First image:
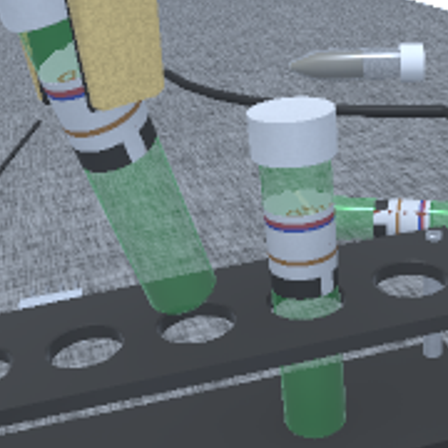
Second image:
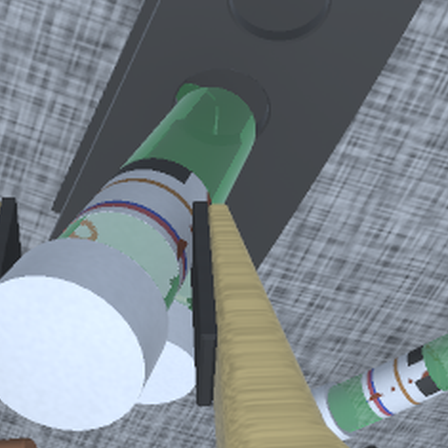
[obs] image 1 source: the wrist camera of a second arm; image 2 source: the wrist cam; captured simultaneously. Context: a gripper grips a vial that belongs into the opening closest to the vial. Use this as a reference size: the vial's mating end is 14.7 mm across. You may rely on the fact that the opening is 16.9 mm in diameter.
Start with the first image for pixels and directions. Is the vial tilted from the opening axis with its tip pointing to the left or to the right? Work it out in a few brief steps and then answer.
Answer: Tip at (183, 290)
50 mm back along its center line: (94, 92)
If it were straight, that would be at (147, 54)
The difference has a component of 55.6 px to the left
At about 5.62 px/mm, that's 55.6 / 5.62 = 9.9 mm
Its rear end leans asin(9.9 / 50) = 11° that way, so its tip points to the right
So: Right

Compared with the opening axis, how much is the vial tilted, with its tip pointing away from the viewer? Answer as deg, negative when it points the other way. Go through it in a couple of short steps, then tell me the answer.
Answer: If it were straight, the vial would be seen about 62° from end-on
It's seen about 48° from end-on
Its rear end leans 62 - 48 = 14° toward the viewer, so its tip points away from the viewer
So: +14

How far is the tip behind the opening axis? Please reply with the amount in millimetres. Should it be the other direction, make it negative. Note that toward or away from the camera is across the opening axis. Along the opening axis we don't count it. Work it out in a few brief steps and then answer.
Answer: The first image: tip at (183, 290), opening at (196, 320)
The second image: tip at (213, 126), opening at (221, 109)
Let g be the gap along the axis, d the offset away from the first image's camera, and s the offset to the right in the first image
s ≈ -1.7 mm
In the first image it looks 6.7 mm out along the axis: 0.86 g + 0.5 d = 6.7
In the second image it looks -1.0 mm across the axis (right is positive): 0.92 d - 0.39 s = -1.0
Solving: g = 8.8 mm, d = -1.8 mm
So: -1.8

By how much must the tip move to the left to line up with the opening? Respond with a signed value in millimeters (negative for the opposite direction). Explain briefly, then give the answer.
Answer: Tip at (183, 290), opening at (196, 320)
Gap along the axis ≈ 8.8 mm
Pushed straight in, it lands at (189, 326)
Its miss has a component of 7.9 px to the left
Scale that way ≈ 4.64 px/mm
Offset = 7.9 / 4.64 = 1.7 mm
So: -1.7

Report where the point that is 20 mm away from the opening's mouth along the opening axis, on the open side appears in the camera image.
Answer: (183, 237)

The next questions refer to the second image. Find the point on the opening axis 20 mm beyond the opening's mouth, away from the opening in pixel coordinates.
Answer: (214, 177)

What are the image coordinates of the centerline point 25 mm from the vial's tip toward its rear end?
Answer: (180, 176)

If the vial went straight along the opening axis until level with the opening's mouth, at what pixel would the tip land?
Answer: (216, 98)

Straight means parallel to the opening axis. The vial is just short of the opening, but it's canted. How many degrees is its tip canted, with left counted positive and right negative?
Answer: -9°

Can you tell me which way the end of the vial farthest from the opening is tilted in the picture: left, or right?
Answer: Left
